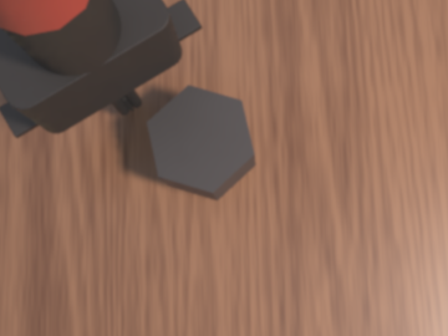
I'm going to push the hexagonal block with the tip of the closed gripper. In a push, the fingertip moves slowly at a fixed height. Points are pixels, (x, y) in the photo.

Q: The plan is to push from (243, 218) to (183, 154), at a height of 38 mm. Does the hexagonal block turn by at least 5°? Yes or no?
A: Yes
